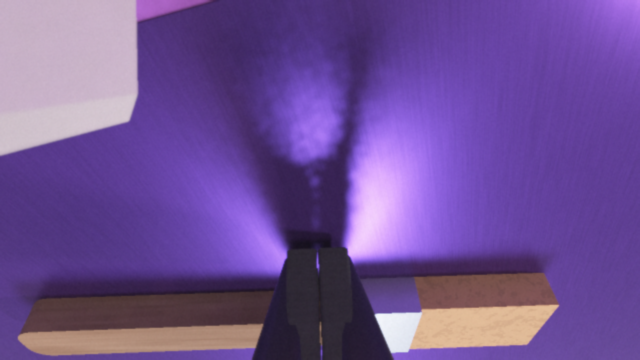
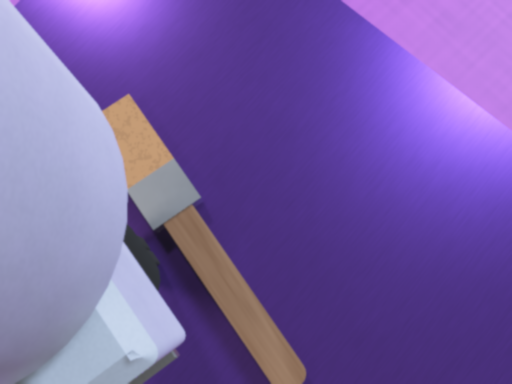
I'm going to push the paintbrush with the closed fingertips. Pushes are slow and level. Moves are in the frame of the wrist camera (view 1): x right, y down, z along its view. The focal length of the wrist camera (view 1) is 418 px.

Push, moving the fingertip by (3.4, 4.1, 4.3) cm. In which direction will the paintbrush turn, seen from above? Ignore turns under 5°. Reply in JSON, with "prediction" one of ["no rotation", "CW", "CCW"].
{"prediction": "CW"}
